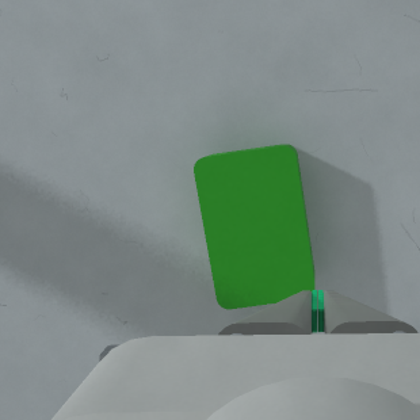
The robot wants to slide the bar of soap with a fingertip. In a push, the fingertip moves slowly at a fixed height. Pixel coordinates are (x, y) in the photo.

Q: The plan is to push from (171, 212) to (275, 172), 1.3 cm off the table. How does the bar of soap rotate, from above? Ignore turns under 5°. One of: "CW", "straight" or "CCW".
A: CW
